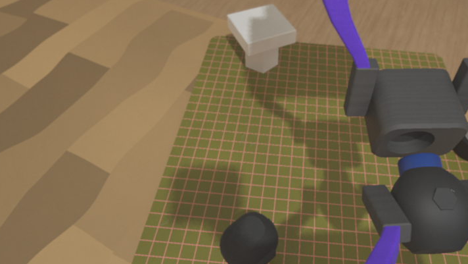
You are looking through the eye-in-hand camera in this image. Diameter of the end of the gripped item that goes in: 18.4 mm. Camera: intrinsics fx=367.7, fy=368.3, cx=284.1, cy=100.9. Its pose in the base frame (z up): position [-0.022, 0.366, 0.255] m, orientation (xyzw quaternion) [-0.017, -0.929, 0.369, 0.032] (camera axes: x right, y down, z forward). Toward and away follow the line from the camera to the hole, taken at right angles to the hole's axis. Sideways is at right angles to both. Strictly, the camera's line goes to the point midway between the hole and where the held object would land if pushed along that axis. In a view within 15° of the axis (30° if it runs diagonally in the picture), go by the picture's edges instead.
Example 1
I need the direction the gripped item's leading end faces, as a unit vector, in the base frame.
[-0.02, -0.96, 0.27]
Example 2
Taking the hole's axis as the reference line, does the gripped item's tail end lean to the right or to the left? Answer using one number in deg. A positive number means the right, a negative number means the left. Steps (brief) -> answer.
Leading end at (418, 159)
30 mm back along its center line: (432, 230)
If it were straight, that would be at (437, 227)
The difference has a component of 5.8 px to the left
At about 2.6 px/mm, that's 5.8 / 2.6 = 2.2 mm
Its tail end leans asin(2.2 / 30) = 4° that way, so its leading end points to the right
Final answer: -4
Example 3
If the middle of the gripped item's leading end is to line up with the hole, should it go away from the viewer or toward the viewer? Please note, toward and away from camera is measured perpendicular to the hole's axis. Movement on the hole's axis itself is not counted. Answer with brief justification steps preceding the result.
Leading end at (418, 159), hole at (410, 143)
Gap along the axis ≈ 6.9 mm
Pushed straight in, it lands at (414, 145)
Its miss has a component of 3.6 px away from the viewer
Scale that way ≈ 0.96 px/mm
Offset = 3.6 / 0.96 = 3.8 mm
Final answer: Toward
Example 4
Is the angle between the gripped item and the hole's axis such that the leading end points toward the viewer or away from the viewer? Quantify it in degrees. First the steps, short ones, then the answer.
Leading end at (418, 159)
30 mm back along its center line: (432, 230)
If it were straight, that would be at (437, 227)
The difference has a component of 2.0 px away from the viewer
At about 0.63 px/mm, that's 2.0 / 0.63 = 3.2 mm
Its tail end leans asin(3.2 / 30) = 6° that way, so its leading end points toward the viewer
Final answer: Toward, 6 degrees
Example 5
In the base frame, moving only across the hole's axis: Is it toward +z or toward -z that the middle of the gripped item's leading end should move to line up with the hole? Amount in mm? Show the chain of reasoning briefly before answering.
Move to the right ≈ -1.3 mm, along [-0.90, 0.06, 0.43]
Move away from the viewer ≈ -3.7 mm, along [-0.43, -0.13, -0.89]
z: -1.3 × 0.43 + -3.7 × -0.89 = 2.7 mm
Final answer: +z, 2.7 mm
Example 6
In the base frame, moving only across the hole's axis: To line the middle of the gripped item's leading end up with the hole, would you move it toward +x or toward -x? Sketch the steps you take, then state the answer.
Move to the right ≈ -1.3 mm, along [-0.90, 0.06, 0.43]
Move away from the viewer ≈ -3.7 mm, along [-0.43, -0.13, -0.89]
x: -1.3 × -0.9 + -3.7 × -0.43 = 2.8 mm
Final answer: +x
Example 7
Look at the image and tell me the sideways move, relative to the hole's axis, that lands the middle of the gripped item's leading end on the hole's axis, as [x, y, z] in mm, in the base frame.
[2.8, 0.4, 2.7]
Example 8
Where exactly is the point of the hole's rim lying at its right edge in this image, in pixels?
(434, 137)
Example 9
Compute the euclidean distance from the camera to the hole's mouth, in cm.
17.6 cm
